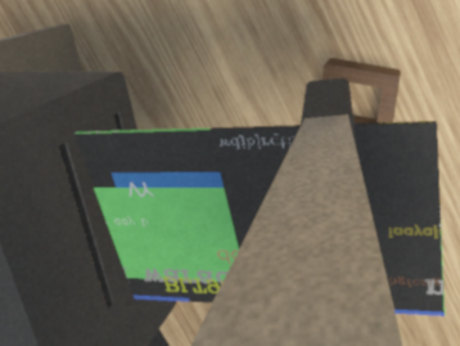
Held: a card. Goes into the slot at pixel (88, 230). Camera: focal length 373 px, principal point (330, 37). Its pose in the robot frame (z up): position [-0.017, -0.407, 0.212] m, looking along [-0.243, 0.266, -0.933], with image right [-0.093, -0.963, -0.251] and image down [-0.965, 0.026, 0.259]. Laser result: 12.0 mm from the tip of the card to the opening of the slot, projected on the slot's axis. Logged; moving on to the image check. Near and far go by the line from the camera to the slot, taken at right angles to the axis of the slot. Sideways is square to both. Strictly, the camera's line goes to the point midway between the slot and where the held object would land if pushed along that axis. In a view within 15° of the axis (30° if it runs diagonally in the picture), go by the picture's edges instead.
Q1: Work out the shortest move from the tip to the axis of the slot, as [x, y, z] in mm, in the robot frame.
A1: [-7.2, 0.0, -3.0]

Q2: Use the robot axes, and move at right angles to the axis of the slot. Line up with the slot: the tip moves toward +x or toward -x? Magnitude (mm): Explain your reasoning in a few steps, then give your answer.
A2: Move toward the bottom of the picture ≈ 2.7 mm, along [-0.69, 0.00, 0.72]
Move further from the camera ≈ 7.3 mm, along [-0.72, 0.00, -0.69]
x: 2.7 × -0.69 + 7.3 × -0.72 = -7.1 mm
Final answer: -x, 7.1 mm

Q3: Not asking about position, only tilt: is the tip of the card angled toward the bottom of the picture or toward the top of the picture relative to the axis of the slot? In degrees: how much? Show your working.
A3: Tip at (107, 221)
50 mm back along its center line: (288, 224)
If it were straight, that would be at (281, 244)
The difference has a component of 21.0 px toward the top of the picture
At about 4.8 px/mm, that's 21.0 / 4.8 = 4.4 mm
Its back end leans asin(4.4 / 50) = 5° that way, so its tip points toward the bottom of the picture
Final answer: down, 5 degrees

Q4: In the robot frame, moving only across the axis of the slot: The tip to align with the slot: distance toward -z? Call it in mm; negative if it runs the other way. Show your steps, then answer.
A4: Move toward the bottom of the picture ≈ 2.7 mm, along [-0.69, 0.00, 0.72]
Move further from the camera ≈ 7.3 mm, along [-0.72, 0.00, -0.69]
z: 2.7 × 0.72 + 7.3 × -0.69 = -3.1 mm
Final answer: 3.1

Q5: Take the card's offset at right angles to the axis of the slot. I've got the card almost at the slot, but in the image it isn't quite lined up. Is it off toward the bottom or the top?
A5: top

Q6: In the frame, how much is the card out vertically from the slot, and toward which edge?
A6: 2.7 mm, toward the top edge

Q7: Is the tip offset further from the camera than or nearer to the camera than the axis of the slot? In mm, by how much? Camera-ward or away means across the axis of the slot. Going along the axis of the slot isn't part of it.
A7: nearer, 7.3 mm

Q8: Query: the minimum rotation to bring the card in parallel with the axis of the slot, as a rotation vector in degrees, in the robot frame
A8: [-6, 0, -1]

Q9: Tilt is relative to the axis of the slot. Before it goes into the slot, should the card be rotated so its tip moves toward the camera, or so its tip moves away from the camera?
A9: It should be rotated so its tip moves away from the camera.

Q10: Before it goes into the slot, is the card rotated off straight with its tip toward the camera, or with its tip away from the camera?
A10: It's rotated with its tip toward the camera.

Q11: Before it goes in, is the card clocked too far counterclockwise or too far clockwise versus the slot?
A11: counterclockwise

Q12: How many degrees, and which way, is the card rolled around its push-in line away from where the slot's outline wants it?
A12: 3° counterclockwise.
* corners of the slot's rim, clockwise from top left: (60, 148), (66, 145), (112, 302), (108, 307)
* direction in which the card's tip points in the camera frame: [-0.98, 0.07, 0.17]
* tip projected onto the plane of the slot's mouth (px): (72, 217)
